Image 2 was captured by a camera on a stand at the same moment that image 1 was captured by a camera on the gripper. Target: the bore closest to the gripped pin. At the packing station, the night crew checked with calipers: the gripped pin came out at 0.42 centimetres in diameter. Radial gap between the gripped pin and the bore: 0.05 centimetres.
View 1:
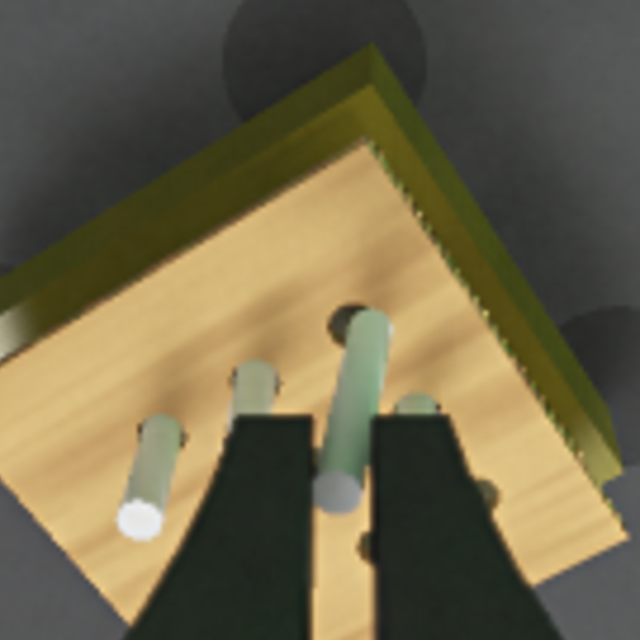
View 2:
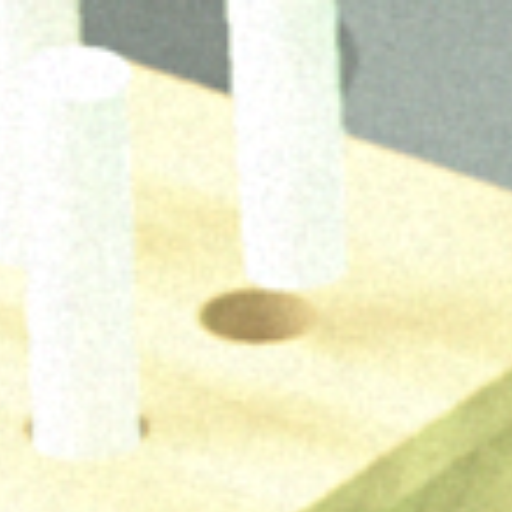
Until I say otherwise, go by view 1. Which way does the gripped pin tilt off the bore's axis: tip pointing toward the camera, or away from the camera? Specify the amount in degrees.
Toward, 1°
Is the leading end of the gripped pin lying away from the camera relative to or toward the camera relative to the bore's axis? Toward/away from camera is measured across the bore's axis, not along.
Toward
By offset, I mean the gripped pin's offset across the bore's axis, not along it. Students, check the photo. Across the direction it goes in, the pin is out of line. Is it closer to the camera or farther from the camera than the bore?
Closer
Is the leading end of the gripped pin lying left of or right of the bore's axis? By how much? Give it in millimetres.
Right, 1.7 mm
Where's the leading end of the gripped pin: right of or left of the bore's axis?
Right
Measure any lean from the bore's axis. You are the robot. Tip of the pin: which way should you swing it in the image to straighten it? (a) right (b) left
b
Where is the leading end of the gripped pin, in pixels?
(371, 328)
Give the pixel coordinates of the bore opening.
(353, 326)
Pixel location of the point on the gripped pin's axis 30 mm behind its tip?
(336, 491)
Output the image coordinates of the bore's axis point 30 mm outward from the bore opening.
(345, 482)
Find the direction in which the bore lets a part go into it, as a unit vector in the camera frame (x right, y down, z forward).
[0.03, -0.50, 0.86]
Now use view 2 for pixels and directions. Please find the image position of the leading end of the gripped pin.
(297, 267)
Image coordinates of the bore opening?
(257, 316)
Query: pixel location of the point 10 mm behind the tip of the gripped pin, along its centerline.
(284, 45)
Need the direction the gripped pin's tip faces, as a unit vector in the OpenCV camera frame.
[0.01, 0.85, 0.52]
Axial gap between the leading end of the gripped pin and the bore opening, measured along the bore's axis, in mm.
3.0 mm
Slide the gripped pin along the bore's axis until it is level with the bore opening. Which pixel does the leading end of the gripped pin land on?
(299, 330)
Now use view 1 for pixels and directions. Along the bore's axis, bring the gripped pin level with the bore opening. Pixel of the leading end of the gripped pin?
(371, 315)
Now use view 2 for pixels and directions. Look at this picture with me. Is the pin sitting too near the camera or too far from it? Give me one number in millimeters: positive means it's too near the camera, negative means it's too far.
+1.2 mm
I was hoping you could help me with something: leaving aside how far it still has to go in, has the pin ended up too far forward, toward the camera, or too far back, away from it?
forward
